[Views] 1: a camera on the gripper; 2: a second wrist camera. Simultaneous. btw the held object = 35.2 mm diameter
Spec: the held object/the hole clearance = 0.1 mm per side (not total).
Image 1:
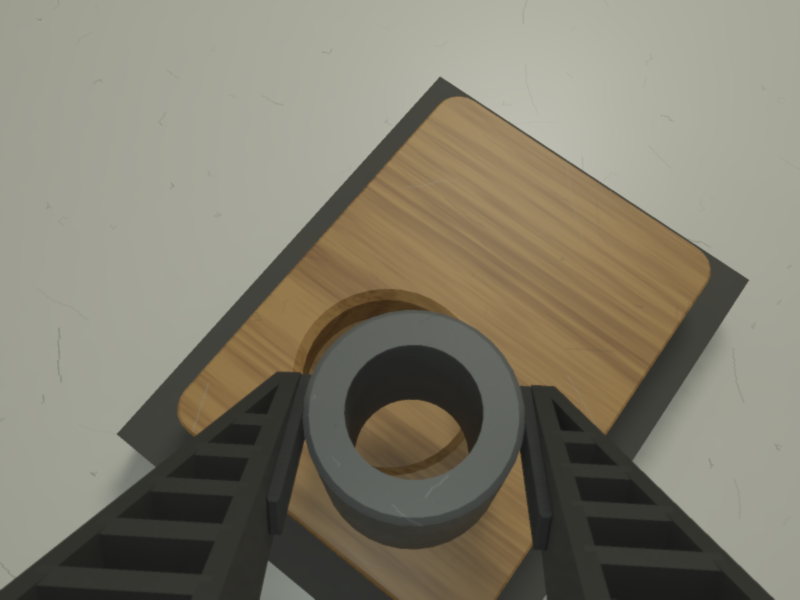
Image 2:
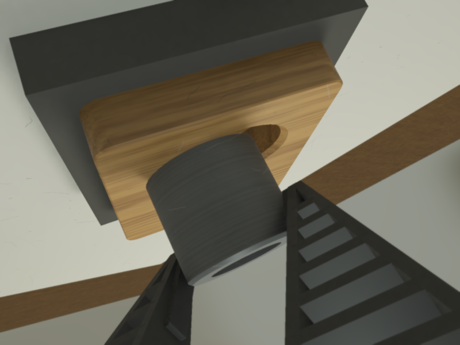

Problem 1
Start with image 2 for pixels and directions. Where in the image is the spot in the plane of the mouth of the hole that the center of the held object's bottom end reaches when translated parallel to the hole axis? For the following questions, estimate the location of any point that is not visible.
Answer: (197, 156)
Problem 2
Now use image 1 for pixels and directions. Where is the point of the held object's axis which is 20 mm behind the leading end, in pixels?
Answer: (412, 427)
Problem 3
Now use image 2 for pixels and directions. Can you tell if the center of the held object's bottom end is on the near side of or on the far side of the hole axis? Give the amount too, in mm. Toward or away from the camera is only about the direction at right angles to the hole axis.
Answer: 13 mm to the near side
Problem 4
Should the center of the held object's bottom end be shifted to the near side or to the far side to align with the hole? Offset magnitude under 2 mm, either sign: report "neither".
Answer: far side
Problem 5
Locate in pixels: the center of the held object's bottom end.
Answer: (201, 165)
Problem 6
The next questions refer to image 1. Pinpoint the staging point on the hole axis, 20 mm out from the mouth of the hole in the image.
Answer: (392, 349)
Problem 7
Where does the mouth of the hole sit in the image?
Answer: (388, 378)
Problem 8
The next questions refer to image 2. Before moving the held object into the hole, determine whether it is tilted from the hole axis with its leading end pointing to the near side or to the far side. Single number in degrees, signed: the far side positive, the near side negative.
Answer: -2
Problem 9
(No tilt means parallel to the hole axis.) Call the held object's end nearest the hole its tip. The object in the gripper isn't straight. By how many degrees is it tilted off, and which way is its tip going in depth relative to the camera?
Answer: 2°, tip toward the camera
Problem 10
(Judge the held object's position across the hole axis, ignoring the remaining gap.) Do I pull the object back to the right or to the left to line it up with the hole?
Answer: right
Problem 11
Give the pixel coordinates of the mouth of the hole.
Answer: (233, 156)
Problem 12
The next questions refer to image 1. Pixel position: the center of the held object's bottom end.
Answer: (411, 454)
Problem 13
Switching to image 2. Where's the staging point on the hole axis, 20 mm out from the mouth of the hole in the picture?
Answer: (256, 211)
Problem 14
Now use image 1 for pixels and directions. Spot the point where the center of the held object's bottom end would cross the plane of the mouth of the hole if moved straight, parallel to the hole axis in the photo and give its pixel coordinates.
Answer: (410, 457)
